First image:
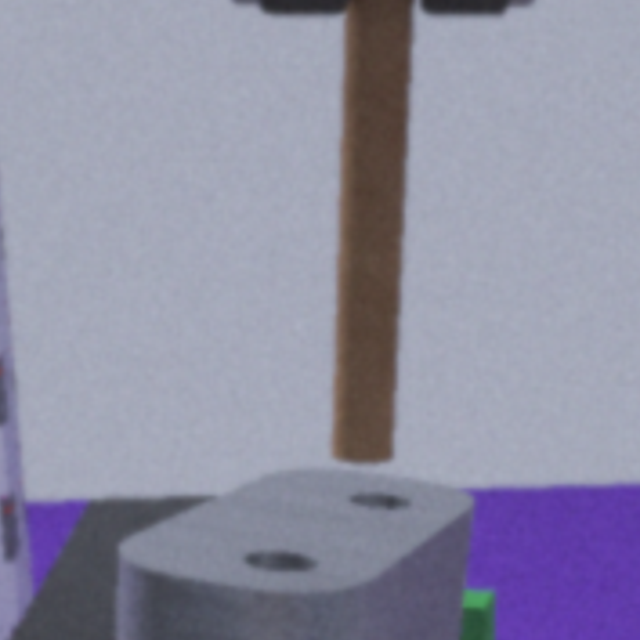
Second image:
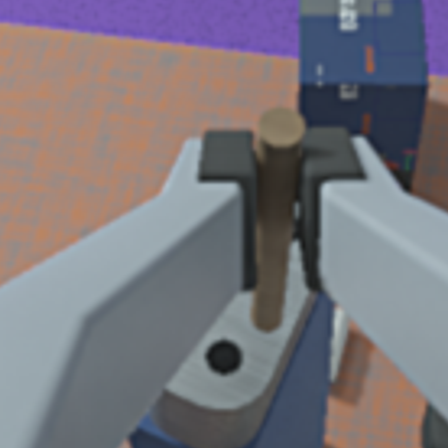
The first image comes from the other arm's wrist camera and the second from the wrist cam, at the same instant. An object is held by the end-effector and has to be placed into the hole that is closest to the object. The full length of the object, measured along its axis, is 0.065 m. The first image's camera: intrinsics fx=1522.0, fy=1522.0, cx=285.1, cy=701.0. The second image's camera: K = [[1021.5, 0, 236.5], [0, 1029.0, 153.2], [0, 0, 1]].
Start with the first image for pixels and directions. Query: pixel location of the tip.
(362, 456)
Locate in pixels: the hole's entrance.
(281, 561)
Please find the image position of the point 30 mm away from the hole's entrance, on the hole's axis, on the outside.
(302, 243)
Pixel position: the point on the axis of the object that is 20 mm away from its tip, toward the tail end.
(370, 246)
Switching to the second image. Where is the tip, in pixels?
(266, 317)
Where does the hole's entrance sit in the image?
(224, 357)
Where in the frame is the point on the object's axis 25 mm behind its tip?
(271, 258)
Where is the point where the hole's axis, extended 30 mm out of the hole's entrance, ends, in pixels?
(231, 286)
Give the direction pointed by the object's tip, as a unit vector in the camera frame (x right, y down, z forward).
[0.00, 0.52, 0.85]
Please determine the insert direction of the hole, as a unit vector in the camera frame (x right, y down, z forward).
[-0.05, 0.55, 0.83]
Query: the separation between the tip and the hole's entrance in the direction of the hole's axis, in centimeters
1.00
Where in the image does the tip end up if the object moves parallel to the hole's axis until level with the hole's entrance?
(262, 339)
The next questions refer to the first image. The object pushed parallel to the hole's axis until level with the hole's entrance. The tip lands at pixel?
(354, 555)
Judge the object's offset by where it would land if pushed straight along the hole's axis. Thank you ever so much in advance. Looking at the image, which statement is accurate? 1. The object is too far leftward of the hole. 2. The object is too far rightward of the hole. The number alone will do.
2
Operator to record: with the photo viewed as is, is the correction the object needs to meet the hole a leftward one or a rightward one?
Leftward
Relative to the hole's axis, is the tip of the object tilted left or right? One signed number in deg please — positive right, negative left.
3
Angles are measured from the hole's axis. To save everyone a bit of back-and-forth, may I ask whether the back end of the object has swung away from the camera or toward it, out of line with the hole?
Toward
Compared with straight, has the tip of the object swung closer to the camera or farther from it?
farther
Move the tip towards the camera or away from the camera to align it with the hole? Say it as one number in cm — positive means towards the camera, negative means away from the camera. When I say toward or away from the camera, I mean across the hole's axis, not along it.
0.43
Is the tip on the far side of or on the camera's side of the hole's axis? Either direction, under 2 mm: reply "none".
Far side
